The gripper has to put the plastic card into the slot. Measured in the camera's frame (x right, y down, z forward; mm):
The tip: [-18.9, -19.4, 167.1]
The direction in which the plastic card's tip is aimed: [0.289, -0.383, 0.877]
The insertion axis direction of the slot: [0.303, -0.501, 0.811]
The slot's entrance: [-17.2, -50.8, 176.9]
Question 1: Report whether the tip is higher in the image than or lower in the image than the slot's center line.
Lower
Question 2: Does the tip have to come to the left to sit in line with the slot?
Yes
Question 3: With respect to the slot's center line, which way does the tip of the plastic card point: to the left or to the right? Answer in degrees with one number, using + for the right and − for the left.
-1
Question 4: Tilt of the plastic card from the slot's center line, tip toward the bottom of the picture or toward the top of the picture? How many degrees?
Down, 8°
